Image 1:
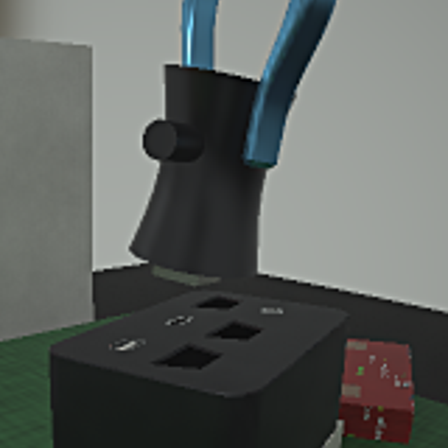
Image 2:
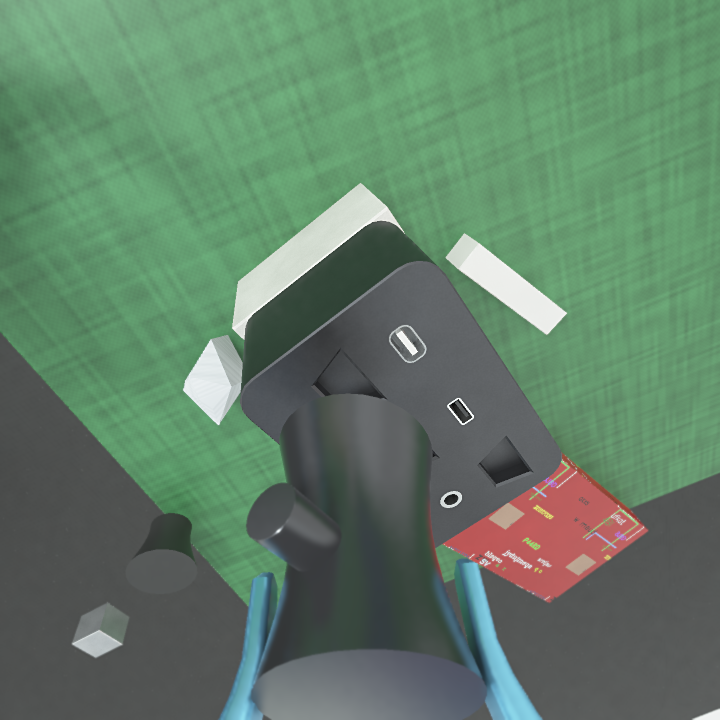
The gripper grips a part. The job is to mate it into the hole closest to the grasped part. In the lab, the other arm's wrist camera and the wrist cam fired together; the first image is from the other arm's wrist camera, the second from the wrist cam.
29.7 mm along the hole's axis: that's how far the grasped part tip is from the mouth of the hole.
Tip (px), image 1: (190, 277)
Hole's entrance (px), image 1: (191, 357)
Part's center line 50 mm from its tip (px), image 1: (220, 134)
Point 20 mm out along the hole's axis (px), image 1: (192, 303)
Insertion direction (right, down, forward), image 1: [0.00, 0.97, 0.25]
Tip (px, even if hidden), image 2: (356, 436)
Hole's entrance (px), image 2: (346, 388)
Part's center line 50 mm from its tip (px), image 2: (366, 601)
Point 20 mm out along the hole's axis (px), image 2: (355, 421)
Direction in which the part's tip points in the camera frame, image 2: [-0.05, -0.61, 0.79]
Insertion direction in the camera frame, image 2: [-0.18, -0.49, 0.86]
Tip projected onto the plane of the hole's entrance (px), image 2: (342, 385)
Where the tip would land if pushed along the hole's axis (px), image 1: (188, 358)

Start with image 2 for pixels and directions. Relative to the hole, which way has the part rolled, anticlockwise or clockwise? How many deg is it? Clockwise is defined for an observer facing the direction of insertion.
Clockwise, 3°

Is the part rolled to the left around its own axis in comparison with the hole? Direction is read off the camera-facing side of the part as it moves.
No

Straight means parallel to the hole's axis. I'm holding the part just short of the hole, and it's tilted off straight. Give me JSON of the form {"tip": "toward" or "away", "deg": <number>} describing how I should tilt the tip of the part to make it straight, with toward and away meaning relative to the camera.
{"tip": "away", "deg": 7}

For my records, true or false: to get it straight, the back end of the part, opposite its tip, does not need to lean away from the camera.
True

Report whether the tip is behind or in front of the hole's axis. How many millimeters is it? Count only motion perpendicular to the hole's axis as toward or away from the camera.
In front, 1.8 mm

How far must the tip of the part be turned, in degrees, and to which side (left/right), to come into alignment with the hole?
9 degrees, left

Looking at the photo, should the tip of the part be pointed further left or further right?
It should be pointed further left.

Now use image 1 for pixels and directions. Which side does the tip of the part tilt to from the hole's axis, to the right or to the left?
Left

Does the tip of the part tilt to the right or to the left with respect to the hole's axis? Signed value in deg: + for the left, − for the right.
11
